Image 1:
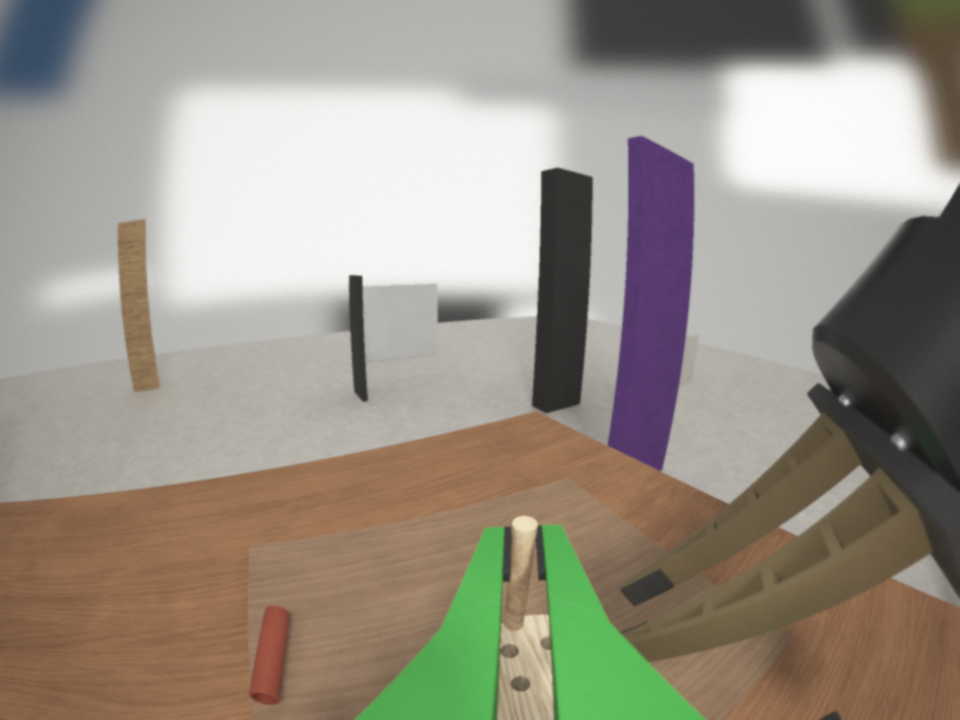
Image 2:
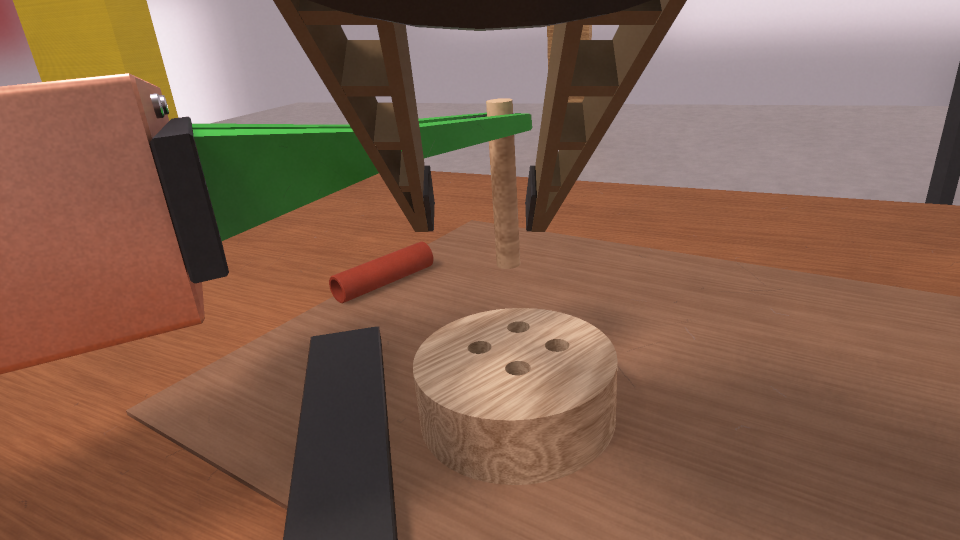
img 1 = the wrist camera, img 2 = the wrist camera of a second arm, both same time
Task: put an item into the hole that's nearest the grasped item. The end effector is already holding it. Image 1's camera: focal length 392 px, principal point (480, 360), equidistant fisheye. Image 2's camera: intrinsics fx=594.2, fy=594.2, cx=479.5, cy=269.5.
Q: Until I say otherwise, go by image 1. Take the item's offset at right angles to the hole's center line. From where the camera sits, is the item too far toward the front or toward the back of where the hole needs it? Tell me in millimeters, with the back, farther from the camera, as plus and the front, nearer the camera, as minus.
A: -2.4 mm

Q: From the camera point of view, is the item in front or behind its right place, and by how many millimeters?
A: In front, 2.4 mm

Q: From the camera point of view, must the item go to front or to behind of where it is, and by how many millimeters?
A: To behind, 2.4 mm
